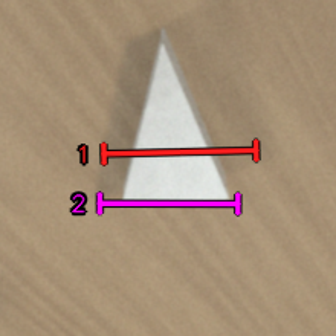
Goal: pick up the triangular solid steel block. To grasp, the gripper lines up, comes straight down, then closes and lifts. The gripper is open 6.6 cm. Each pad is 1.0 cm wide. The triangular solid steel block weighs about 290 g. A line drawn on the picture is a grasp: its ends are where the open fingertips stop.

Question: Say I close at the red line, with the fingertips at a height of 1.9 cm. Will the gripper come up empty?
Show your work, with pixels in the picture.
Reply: Open fingertips: (103, 153) and (256, 150)
Way in: clear.
The fingers overlap it by 0.4 cm from their tips.
Width at the pads: 3.6 cm
Once gripped, the pads press on it about 20° from head-on.
Weight: about 290 g
Center of mass: (171, 145), 0.0 cm horizontally from the middle of where it's gripped
The pads can hold that.
Answer: No
